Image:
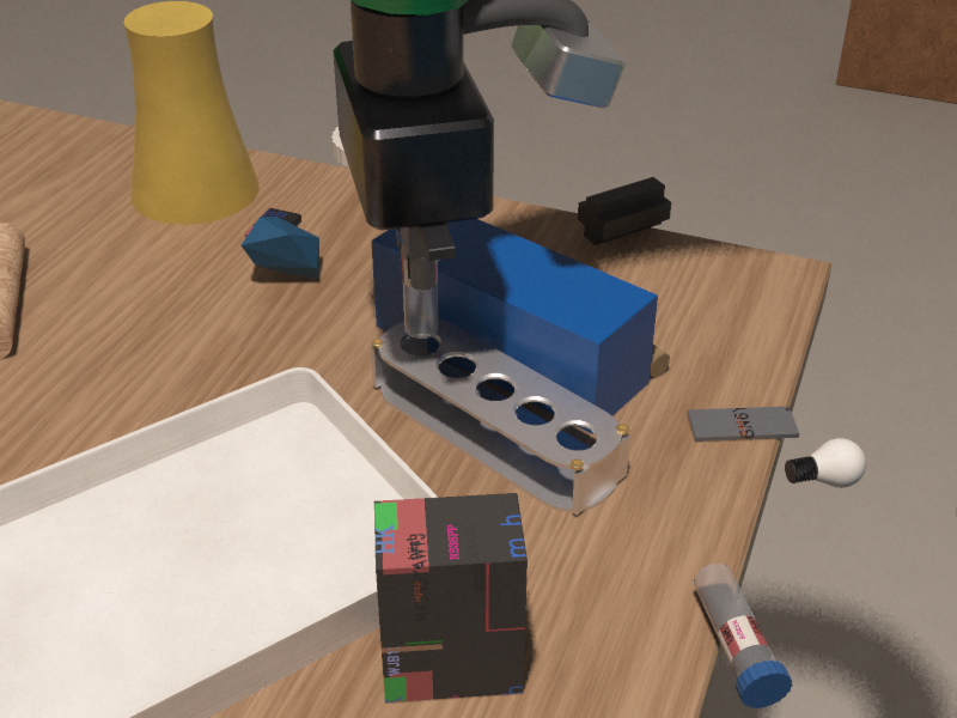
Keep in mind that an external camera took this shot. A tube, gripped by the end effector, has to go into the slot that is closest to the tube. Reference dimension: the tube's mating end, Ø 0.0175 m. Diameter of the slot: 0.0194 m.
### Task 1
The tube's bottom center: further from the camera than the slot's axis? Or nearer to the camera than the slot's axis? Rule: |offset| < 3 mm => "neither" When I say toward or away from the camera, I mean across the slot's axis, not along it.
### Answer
neither
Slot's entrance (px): (420, 343)
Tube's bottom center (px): (421, 329)
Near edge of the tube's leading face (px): (422, 338)
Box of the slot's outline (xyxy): [402, 331, 439, 354]
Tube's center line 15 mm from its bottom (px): (420, 305)
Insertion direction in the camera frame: [0.00, 0.79, 0.61]
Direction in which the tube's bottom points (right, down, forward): [0.00, 0.79, 0.61]
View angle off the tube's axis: 54°
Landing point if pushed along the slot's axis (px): (422, 343)
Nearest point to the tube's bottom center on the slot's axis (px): (420, 329)
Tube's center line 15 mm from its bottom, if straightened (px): (420, 305)
